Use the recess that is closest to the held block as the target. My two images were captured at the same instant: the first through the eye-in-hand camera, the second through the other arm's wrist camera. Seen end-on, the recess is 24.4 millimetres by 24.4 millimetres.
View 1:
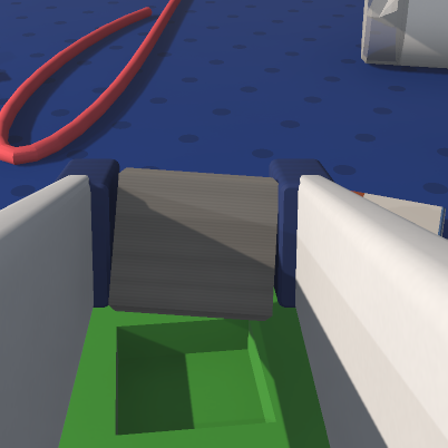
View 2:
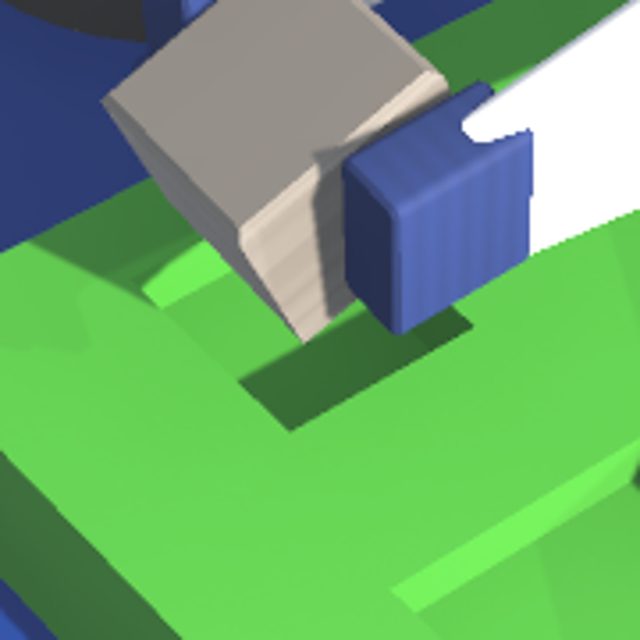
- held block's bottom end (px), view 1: (189, 303)
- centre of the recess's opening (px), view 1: (189, 370)
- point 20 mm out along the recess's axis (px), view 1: (188, 269)
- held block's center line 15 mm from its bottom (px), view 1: (195, 208)
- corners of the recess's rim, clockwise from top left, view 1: (116, 326), (248, 317), (276, 421), (115, 435)
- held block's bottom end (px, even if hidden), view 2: (330, 197)
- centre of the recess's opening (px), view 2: (302, 302)
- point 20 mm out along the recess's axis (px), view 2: (333, 157)
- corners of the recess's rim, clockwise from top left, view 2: (129, 279), (313, 182), (475, 326), (289, 432)
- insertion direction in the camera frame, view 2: [-0.04, 0.62, 0.79]
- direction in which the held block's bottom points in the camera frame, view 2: [0.42, 0.41, 0.81]
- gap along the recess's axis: 14.3 mm
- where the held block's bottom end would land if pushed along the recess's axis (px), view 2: (308, 298)
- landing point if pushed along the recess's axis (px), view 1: (189, 374)
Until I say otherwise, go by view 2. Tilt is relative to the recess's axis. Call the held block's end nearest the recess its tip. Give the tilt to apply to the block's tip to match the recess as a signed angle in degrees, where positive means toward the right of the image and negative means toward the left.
-23°
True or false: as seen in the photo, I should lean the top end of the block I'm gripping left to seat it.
False
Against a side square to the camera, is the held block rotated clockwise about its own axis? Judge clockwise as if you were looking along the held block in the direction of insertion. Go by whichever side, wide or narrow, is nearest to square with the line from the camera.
no
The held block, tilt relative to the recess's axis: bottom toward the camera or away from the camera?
away
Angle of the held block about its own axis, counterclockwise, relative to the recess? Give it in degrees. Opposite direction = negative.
-6
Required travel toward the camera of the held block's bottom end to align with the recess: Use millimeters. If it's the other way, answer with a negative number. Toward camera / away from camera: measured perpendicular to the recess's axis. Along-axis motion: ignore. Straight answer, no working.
+0.7
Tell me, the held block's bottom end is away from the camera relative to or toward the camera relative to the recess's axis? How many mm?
away, 0.7 mm
